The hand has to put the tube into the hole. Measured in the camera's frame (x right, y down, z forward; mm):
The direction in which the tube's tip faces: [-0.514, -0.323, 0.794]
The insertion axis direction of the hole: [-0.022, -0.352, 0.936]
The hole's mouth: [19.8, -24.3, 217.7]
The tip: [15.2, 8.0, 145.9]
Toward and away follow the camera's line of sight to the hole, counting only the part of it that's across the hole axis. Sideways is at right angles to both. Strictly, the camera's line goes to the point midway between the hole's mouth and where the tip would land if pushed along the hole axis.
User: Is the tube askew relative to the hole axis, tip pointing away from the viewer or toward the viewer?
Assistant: toward
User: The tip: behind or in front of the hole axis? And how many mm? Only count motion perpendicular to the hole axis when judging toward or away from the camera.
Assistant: behind, 2.3 mm
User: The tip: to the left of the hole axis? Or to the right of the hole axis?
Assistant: left
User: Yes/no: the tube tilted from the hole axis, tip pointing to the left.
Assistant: yes
